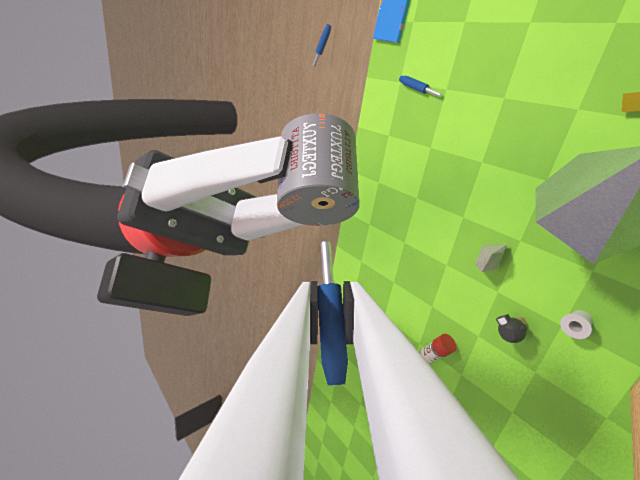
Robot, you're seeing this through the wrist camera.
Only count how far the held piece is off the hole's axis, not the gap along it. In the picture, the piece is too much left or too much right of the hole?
Too much right

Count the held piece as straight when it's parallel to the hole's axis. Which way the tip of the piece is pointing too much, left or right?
It points too much to the left.
